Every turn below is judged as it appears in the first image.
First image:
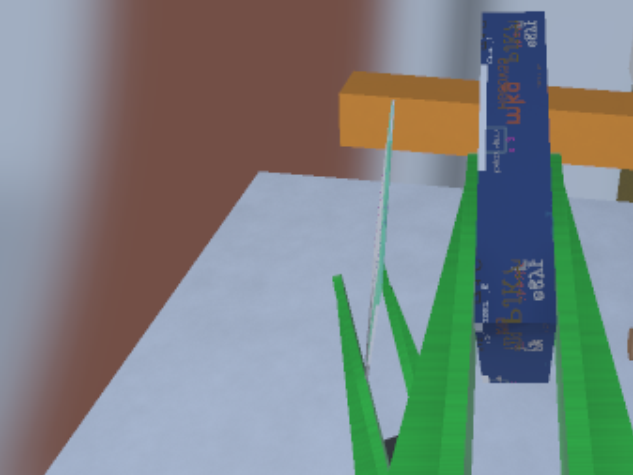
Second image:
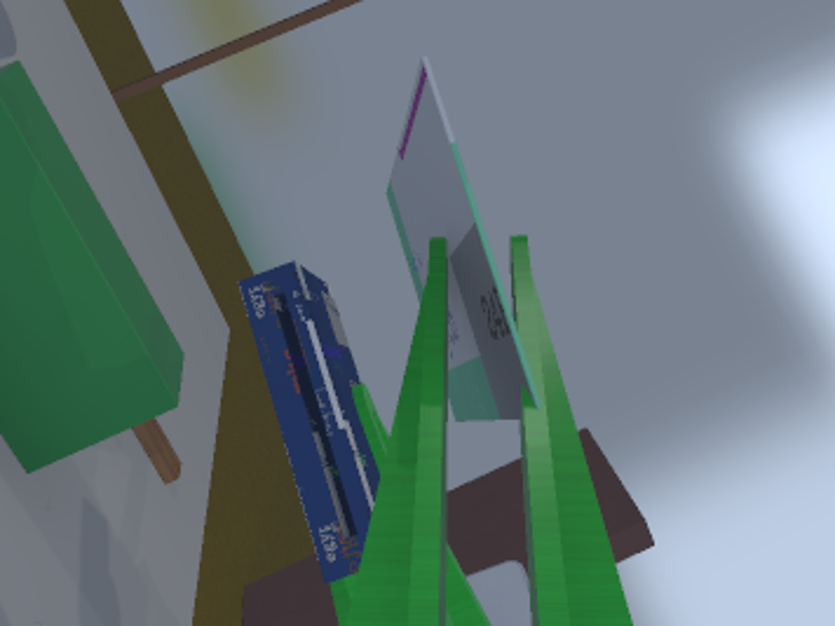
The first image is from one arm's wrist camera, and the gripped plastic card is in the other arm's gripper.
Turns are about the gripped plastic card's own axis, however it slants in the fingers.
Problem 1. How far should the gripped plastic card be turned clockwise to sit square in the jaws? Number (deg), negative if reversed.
-16.7
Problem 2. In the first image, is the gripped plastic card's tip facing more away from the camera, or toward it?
toward
